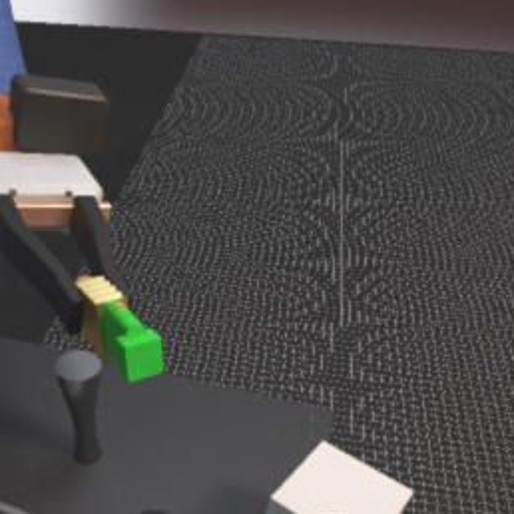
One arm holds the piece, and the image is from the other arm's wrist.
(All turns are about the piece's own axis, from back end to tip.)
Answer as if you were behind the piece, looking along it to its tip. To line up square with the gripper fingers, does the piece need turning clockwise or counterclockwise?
Counterclockwise
